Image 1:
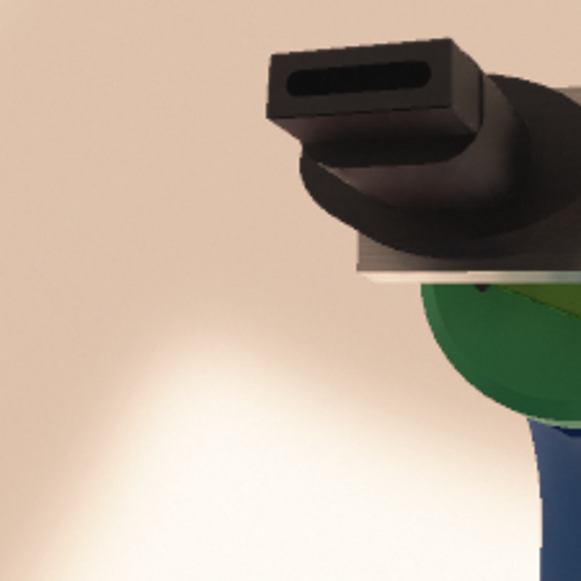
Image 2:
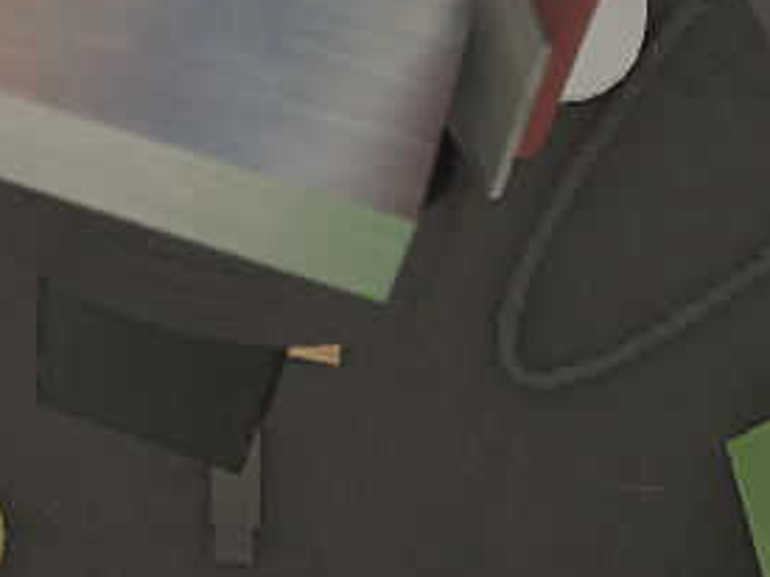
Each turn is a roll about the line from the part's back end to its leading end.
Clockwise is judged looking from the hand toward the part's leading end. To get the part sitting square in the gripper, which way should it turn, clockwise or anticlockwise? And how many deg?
21 degrees anticlockwise

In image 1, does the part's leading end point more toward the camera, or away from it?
toward

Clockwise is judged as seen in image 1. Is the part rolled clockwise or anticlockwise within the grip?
anticlockwise

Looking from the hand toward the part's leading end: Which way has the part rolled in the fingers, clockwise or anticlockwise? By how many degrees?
21 degrees clockwise

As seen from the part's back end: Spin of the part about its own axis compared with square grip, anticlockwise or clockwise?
clockwise

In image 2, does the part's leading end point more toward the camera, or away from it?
away
